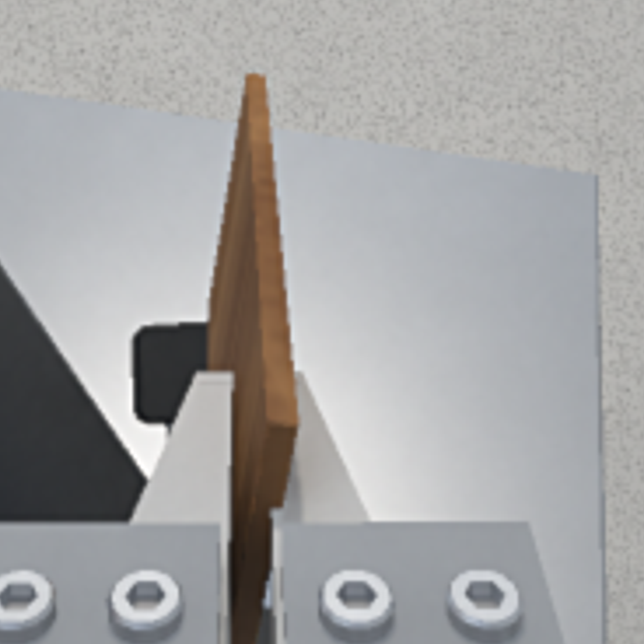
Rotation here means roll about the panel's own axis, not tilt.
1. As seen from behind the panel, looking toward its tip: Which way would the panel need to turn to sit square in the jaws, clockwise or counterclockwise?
Counterclockwise
